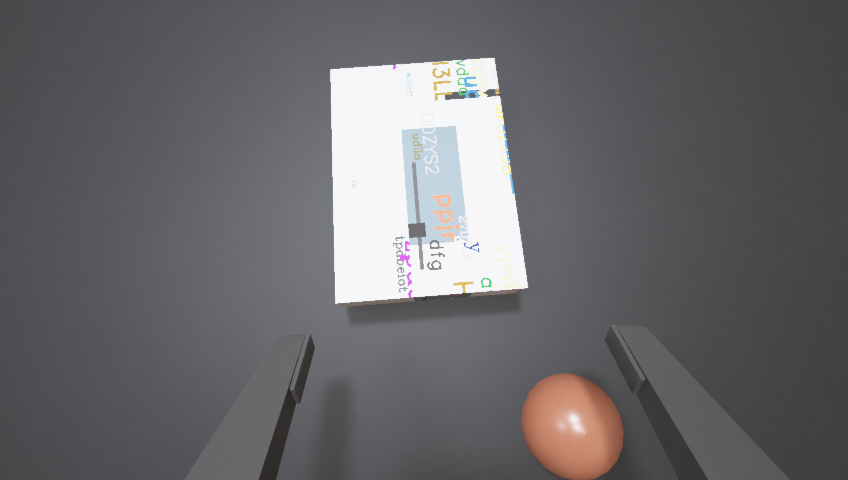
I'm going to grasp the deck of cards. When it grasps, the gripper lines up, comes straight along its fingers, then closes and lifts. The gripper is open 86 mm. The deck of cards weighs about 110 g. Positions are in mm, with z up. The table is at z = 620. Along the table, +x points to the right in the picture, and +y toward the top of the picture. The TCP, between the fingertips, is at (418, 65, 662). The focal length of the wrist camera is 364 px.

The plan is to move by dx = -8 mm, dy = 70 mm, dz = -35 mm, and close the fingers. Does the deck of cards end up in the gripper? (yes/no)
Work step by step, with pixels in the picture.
Open fingertips: (331, 169) and (530, 163)
Their height above the table: 7 mm
Way in: clear.
The fingers overlap it by 24 mm from their tips.
Width at the pads: 70 mm
Once gripped, the pads press on it head-on.
Weight: about 110 g
Center of mass: (421, 180)
The pads can hold that.
Answer: yes
